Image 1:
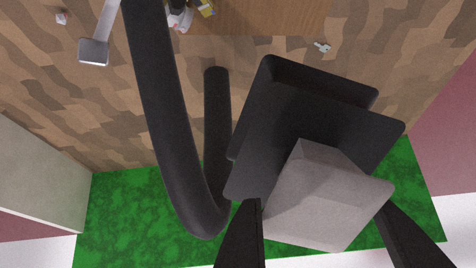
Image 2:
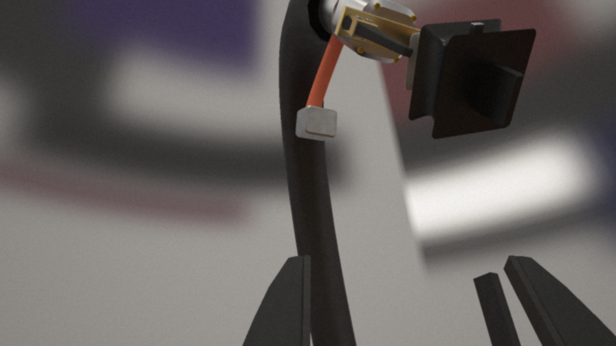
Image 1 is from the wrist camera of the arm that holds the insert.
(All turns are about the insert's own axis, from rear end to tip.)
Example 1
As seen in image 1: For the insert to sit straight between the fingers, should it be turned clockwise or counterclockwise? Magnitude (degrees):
counterclockwise, 18.3 deg
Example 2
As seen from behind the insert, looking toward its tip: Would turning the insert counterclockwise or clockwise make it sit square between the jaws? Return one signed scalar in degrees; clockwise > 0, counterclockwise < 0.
-18.3
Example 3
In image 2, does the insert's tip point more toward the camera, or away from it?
toward
